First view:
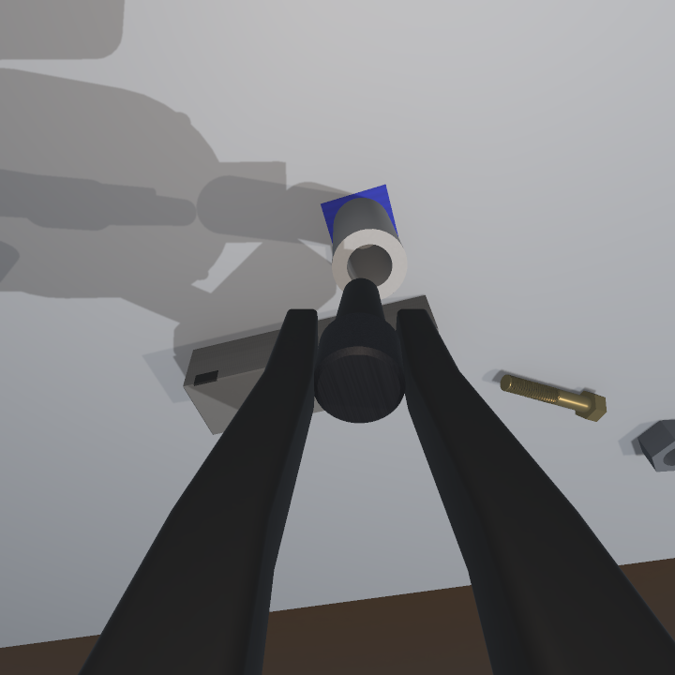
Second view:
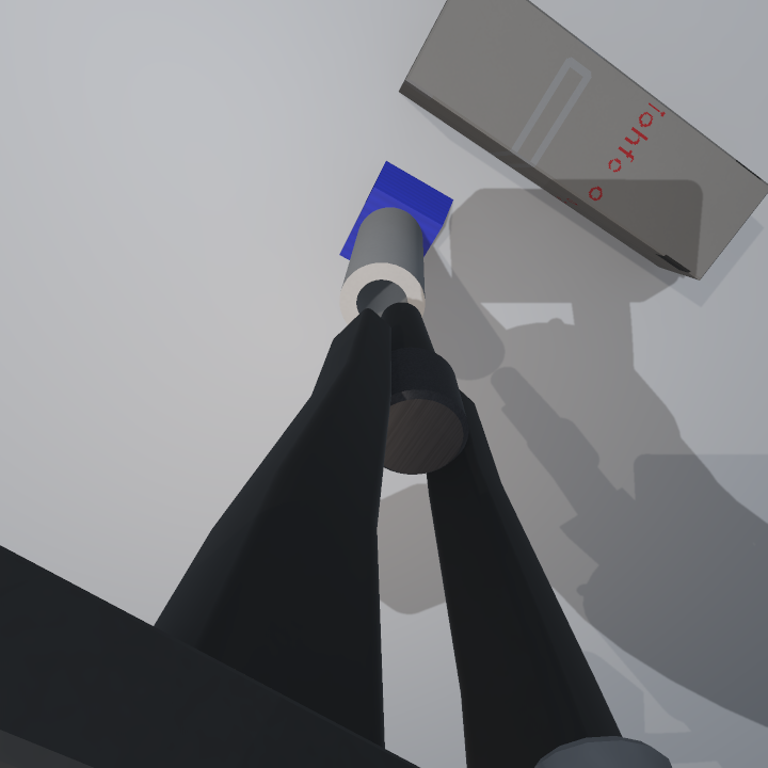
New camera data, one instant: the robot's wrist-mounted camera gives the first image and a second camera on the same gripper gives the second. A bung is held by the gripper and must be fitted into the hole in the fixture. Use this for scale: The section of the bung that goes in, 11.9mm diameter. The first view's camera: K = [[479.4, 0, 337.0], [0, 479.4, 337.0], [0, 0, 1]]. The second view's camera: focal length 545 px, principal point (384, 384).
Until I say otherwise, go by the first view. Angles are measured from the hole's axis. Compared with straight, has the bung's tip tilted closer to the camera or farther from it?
Closer to the camera.

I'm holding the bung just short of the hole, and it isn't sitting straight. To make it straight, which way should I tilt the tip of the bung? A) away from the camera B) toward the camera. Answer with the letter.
A

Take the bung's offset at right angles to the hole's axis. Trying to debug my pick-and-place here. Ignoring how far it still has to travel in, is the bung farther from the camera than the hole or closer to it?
Farther

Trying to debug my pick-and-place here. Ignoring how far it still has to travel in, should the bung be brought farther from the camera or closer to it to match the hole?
Closer

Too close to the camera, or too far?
Too far.

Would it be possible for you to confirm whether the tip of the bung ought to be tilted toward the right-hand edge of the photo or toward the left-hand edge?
It ought to be tilted toward the left-hand edge.

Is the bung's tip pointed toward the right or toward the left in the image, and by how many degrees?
Toward the right, 4°

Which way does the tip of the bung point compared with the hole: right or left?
Right

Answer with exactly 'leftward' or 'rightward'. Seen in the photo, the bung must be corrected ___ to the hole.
rightward
